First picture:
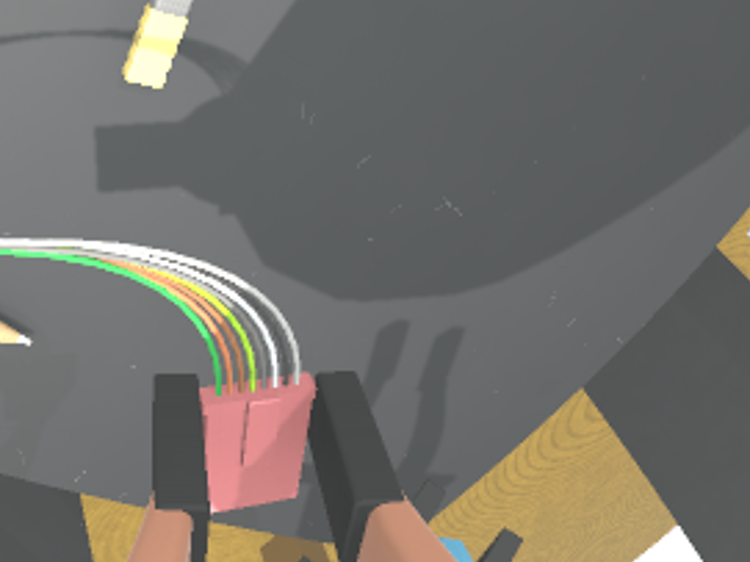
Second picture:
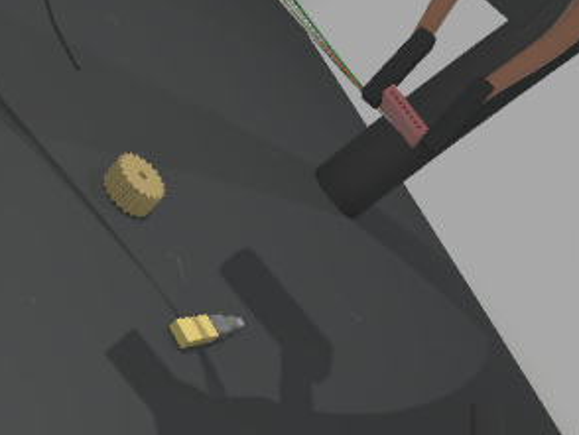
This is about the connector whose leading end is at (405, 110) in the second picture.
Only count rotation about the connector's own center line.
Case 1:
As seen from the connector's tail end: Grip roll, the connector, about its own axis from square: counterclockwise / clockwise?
counterclockwise
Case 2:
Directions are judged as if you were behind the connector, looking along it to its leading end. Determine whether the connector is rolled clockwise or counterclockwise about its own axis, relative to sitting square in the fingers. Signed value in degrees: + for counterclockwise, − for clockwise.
13
